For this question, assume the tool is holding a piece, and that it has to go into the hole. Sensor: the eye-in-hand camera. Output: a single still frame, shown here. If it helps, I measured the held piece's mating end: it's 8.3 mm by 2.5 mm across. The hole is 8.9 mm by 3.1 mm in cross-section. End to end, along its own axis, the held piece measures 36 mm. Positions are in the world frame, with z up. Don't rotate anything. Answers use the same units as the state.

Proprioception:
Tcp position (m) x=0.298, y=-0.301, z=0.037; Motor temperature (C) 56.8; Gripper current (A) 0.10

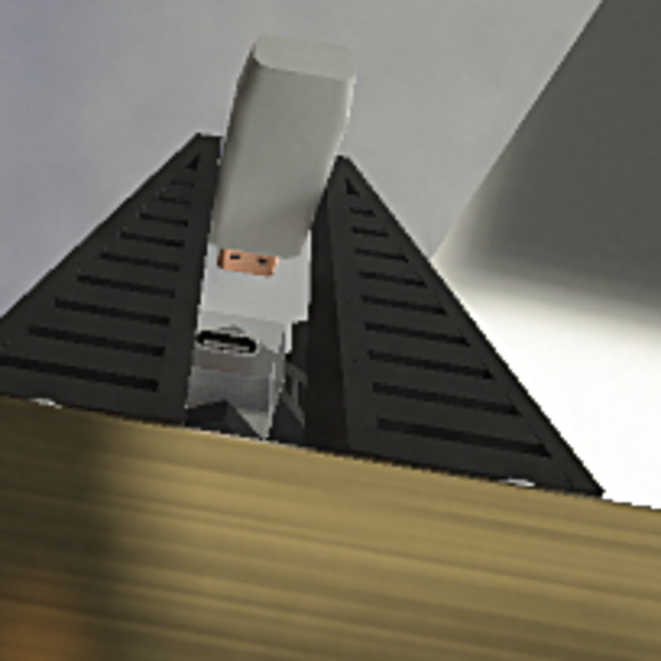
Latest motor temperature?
56.8 C
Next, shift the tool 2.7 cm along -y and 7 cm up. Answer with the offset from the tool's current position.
x=0.000, y=-0.027, z=0.070
